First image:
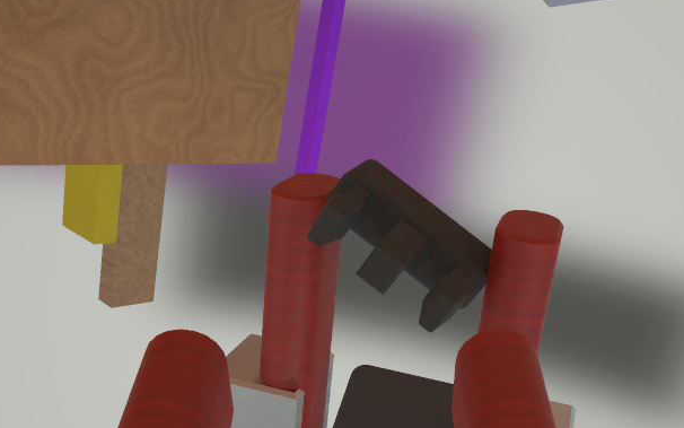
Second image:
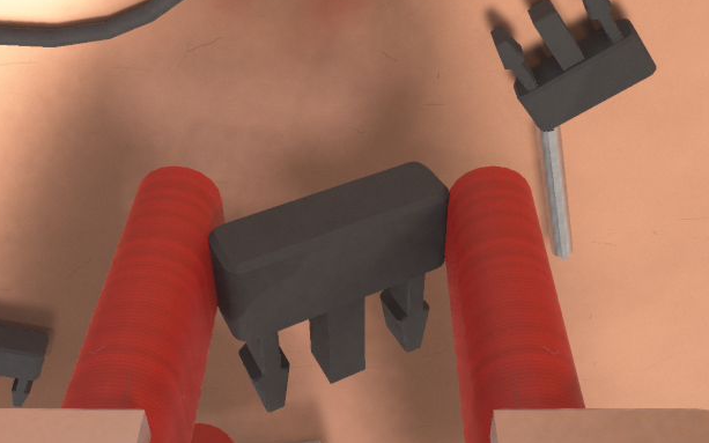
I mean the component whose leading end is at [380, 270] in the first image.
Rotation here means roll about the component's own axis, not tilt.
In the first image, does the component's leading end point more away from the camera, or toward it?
Toward
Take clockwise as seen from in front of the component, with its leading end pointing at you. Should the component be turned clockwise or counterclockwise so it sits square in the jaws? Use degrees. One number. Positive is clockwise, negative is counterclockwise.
-28.3
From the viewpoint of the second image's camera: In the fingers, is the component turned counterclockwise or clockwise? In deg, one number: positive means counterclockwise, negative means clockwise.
28.3
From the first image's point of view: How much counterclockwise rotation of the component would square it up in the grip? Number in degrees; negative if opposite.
28.3
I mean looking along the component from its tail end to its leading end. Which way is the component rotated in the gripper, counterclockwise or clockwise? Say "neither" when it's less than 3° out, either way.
Counterclockwise
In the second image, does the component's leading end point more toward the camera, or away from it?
Away
